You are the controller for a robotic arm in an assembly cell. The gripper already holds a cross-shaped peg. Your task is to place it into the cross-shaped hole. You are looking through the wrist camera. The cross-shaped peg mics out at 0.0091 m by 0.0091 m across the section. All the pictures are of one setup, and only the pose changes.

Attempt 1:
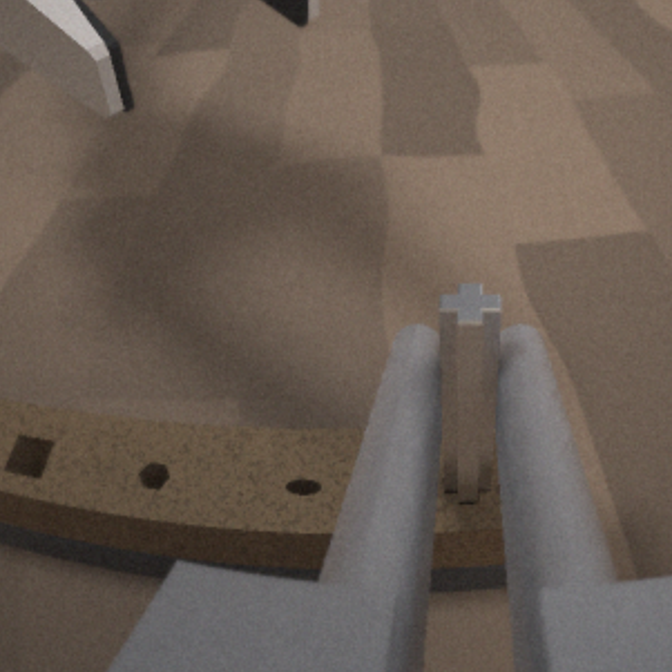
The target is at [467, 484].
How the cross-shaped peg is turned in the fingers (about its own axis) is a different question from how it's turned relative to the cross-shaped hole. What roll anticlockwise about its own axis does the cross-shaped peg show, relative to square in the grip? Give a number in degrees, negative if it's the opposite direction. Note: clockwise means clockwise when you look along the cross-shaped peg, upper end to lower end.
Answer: 0
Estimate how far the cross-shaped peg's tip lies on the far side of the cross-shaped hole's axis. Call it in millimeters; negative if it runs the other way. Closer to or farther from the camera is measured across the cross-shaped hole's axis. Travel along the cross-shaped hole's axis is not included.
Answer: 0
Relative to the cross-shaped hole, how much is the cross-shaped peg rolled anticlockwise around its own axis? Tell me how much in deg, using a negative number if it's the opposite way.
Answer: -4
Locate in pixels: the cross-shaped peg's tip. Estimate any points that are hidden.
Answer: [467, 483]

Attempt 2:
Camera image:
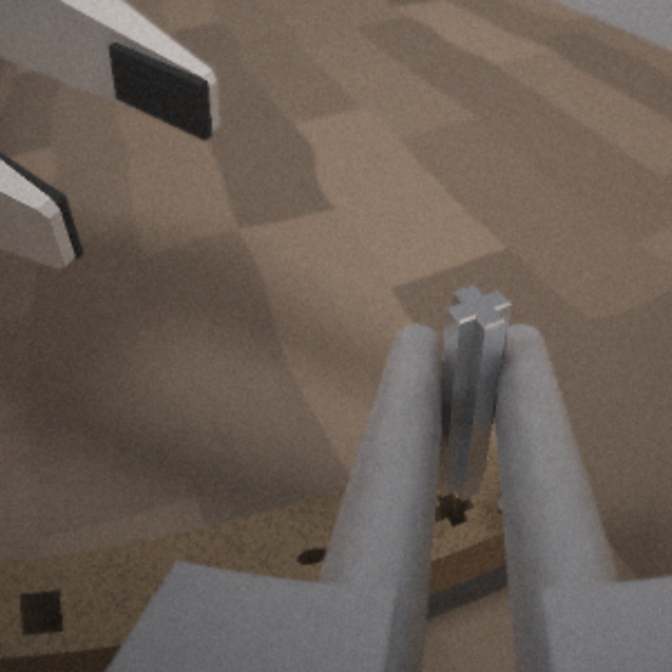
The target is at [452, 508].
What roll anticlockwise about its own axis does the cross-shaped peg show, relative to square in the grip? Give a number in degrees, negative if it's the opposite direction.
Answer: 31
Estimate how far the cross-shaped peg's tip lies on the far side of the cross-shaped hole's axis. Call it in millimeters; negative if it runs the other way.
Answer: -4
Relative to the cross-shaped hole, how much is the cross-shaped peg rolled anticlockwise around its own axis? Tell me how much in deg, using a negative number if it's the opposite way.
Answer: 5
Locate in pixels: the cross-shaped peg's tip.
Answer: [458, 481]

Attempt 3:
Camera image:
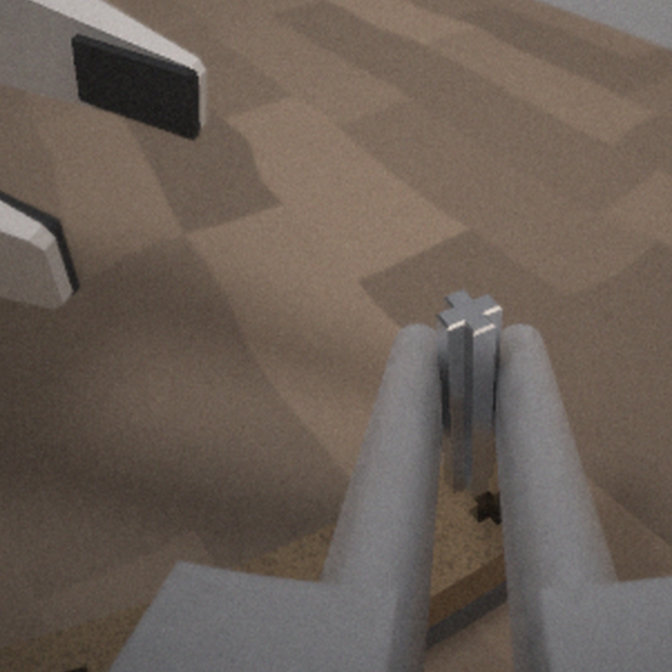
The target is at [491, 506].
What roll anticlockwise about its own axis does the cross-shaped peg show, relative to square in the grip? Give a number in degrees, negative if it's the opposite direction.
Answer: 30
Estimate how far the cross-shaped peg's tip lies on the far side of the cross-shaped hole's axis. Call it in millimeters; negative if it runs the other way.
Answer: 0
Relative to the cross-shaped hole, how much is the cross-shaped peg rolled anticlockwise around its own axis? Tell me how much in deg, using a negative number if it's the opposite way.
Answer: -6
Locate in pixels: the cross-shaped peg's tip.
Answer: [468, 479]

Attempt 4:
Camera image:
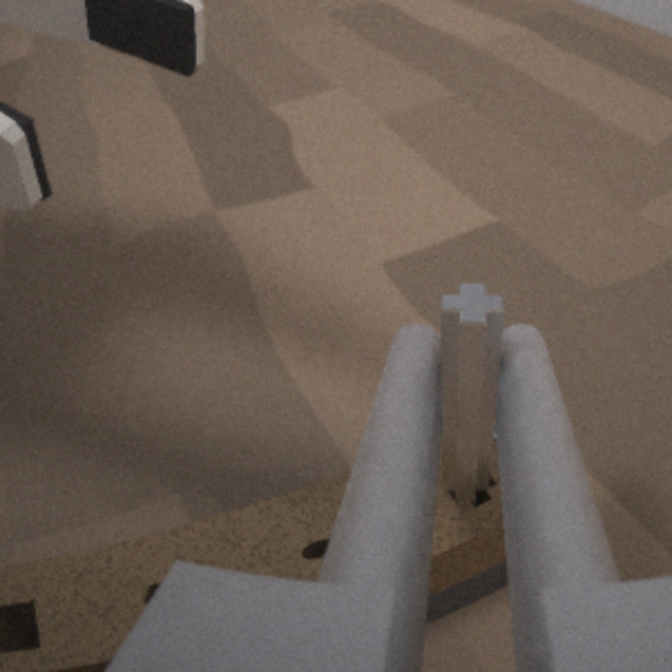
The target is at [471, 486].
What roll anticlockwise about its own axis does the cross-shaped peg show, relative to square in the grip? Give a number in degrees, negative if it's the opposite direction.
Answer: 0
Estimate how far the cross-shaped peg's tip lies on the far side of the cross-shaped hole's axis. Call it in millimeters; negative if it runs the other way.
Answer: 0
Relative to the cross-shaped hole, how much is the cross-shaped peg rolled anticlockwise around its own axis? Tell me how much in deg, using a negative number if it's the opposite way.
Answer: -29
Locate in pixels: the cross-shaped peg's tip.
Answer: [465, 483]

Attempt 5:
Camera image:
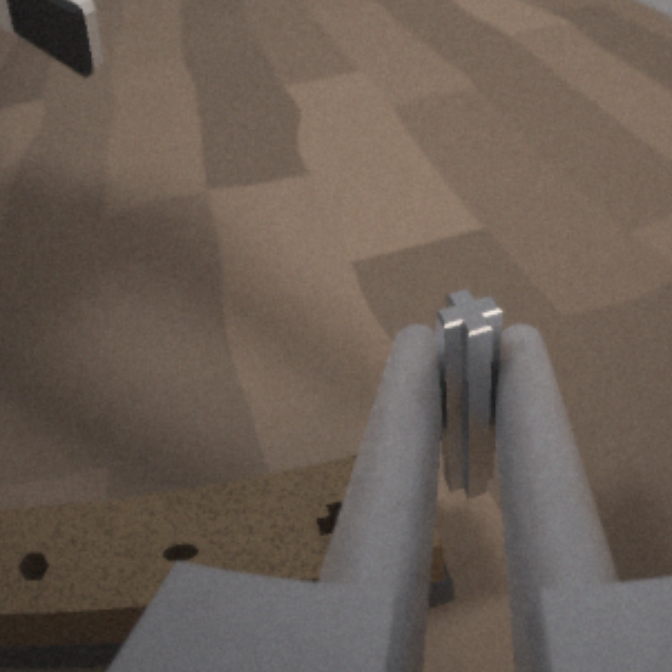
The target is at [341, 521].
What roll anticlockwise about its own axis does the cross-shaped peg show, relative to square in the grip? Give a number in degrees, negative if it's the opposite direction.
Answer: 22
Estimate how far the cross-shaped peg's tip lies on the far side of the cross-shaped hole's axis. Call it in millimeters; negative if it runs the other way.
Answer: 6
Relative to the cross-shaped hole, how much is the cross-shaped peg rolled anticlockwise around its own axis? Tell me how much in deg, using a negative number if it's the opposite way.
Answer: 1
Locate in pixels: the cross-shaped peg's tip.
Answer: [468, 479]

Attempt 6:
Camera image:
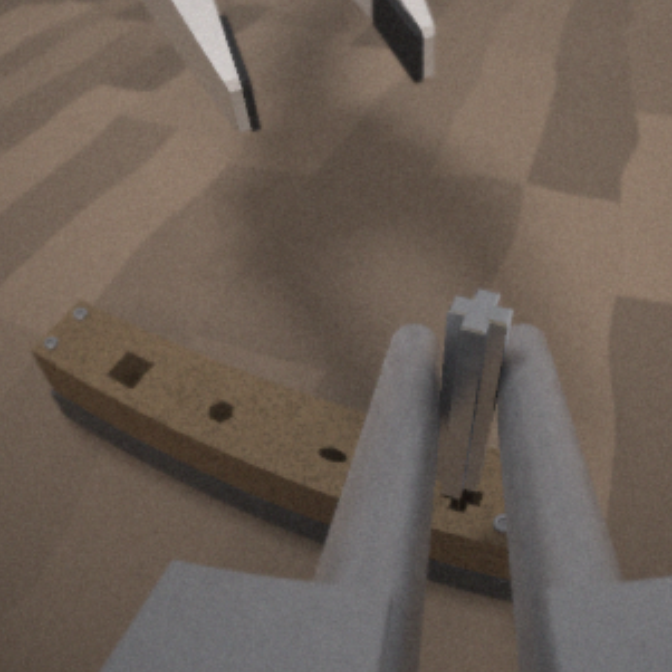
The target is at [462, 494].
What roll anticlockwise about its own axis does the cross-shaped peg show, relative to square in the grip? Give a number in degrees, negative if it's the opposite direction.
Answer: -16
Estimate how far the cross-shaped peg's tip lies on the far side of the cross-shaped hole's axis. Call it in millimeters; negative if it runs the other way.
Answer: -7
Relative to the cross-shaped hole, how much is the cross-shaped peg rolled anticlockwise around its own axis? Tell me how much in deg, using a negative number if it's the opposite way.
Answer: 1
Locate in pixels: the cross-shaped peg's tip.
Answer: [457, 479]

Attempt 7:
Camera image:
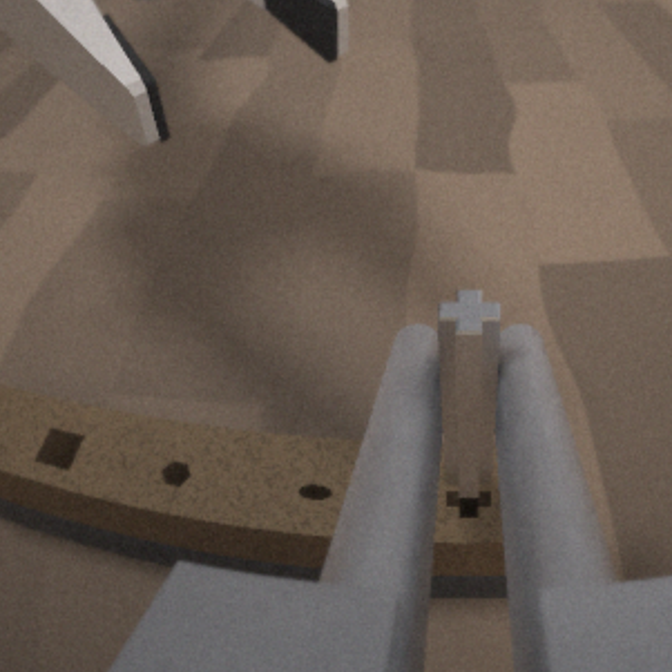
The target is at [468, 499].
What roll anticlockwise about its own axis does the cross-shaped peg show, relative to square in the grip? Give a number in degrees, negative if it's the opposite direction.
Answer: 0
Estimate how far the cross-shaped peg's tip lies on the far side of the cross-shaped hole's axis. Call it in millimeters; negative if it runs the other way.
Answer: 0
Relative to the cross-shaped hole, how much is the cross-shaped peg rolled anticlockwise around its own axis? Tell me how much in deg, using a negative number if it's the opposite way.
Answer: 0
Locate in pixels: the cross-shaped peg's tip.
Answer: [468, 479]

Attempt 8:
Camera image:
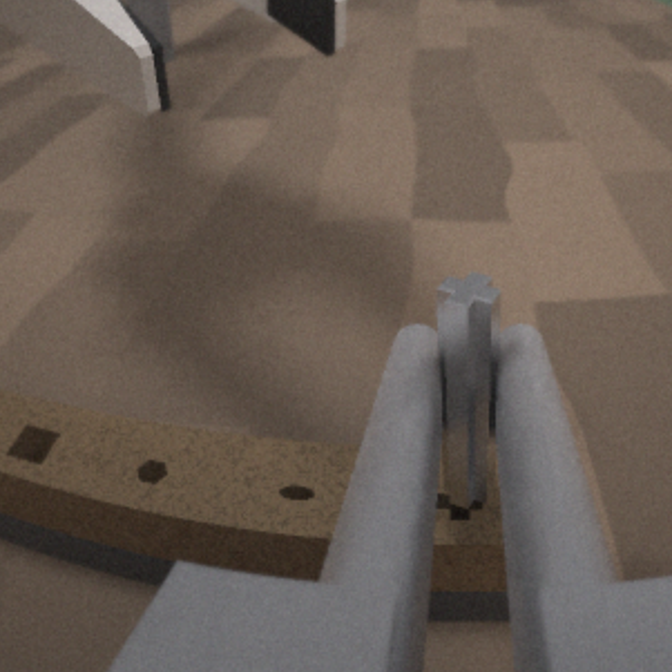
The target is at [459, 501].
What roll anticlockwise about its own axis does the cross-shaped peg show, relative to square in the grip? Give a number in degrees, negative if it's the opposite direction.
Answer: -25
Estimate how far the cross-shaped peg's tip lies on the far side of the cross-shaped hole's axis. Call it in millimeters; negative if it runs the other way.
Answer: 1
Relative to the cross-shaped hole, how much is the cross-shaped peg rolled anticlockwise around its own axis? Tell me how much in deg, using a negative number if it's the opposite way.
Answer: -25
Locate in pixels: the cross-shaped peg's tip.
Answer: [469, 491]
